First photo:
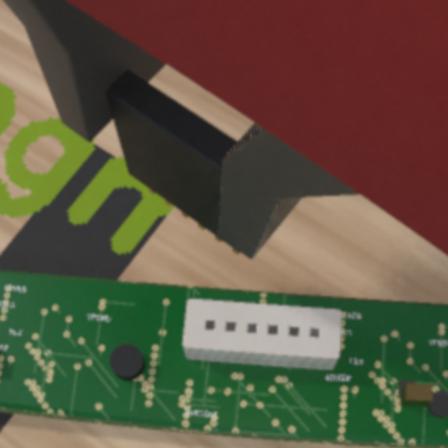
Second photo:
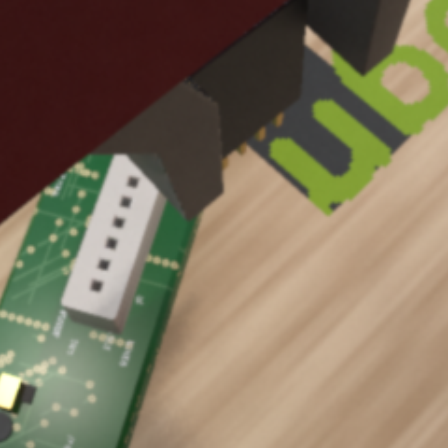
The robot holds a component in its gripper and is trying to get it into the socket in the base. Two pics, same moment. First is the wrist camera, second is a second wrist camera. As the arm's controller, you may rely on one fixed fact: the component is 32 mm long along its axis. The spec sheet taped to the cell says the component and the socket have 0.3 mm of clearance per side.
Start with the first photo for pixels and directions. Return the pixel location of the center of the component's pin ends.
[194, 220]

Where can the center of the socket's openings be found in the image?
[262, 328]

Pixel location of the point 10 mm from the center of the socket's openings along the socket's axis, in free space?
[264, 310]

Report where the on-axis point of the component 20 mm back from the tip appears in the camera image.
[186, 165]

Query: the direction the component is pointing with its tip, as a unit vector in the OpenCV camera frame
[0.07, 0.37, 0.92]

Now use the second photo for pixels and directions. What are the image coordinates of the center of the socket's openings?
[114, 232]

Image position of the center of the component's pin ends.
[232, 158]

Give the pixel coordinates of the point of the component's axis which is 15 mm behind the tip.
[229, 106]

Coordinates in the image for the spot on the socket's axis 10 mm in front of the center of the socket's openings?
[106, 205]

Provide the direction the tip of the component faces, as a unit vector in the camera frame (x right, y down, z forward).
[0.03, 0.43, 0.90]

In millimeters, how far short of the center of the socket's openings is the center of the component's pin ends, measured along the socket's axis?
9 mm

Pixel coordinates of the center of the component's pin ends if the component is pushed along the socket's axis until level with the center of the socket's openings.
[232, 184]

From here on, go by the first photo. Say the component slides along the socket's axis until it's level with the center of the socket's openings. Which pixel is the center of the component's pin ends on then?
[197, 240]

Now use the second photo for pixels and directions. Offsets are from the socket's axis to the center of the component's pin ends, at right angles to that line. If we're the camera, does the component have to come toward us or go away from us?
toward us

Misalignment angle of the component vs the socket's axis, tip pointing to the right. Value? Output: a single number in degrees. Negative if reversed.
1

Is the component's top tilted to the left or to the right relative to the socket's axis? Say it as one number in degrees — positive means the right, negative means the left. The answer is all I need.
-1

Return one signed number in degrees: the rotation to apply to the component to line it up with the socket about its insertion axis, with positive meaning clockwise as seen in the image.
-33
